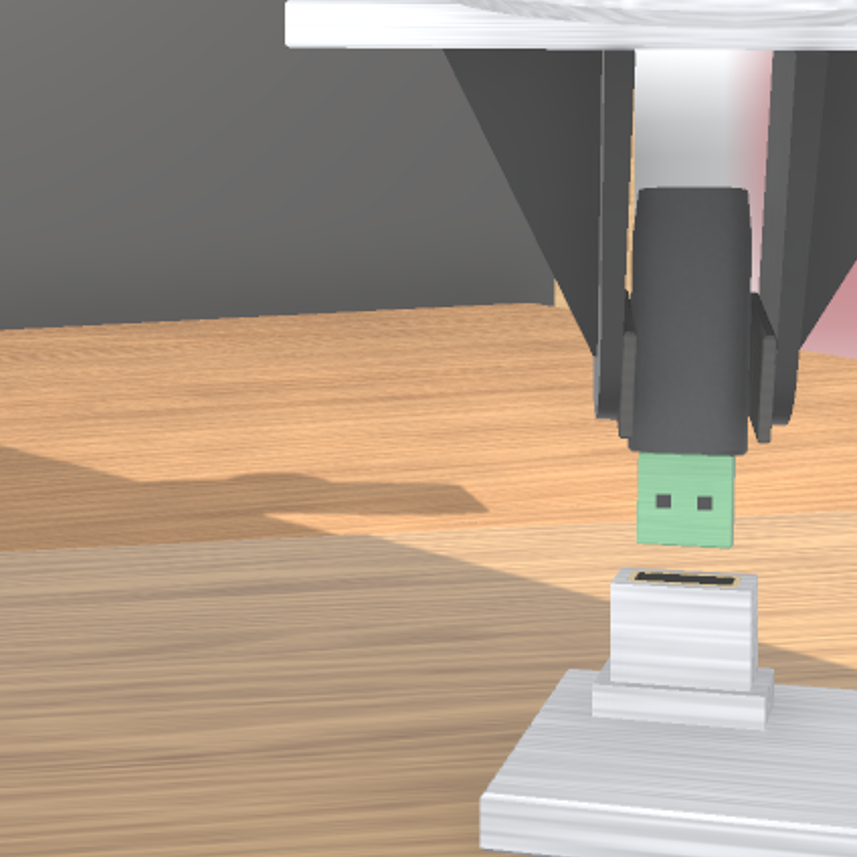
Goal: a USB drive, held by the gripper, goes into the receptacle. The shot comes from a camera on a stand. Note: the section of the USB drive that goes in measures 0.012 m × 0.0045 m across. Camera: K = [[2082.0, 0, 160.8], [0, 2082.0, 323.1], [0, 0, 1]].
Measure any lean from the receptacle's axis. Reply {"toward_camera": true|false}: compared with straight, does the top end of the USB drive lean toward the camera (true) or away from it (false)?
{"toward_camera": false}
